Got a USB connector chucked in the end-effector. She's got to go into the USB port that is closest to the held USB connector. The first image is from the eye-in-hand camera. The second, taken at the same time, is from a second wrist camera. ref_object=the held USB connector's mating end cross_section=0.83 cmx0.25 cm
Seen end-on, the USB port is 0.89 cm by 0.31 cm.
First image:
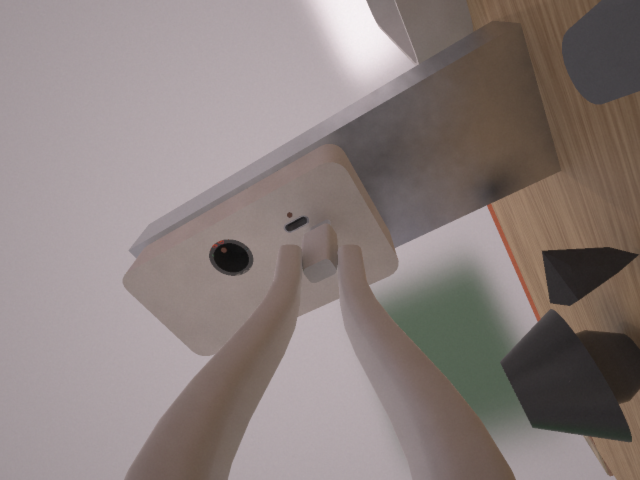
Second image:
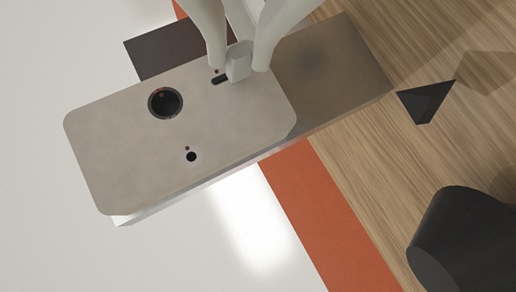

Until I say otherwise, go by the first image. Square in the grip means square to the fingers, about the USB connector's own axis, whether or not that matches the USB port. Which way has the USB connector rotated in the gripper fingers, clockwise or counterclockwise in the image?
Counterclockwise
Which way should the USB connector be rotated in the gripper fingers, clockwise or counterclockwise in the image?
Clockwise
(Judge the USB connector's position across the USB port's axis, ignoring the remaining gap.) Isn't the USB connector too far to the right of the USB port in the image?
Yes
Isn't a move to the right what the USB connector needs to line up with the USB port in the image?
No
